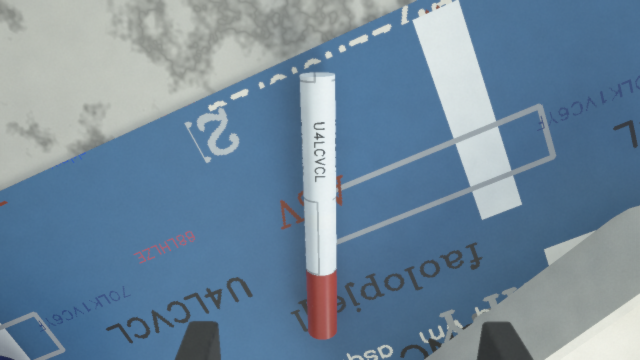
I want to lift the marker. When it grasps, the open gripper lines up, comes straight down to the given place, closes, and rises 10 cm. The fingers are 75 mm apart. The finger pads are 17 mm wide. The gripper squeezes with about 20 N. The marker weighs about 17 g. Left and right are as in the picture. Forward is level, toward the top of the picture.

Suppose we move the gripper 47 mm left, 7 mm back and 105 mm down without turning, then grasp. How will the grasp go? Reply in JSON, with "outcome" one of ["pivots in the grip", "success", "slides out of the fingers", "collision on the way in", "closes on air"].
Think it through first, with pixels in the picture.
Open fingertips: (167, 217) and (315, 218)
Their height above the table: 6 mm
Way in: a finger hits the marker at (320, 208).
Answer: {"outcome": "collision on the way in"}
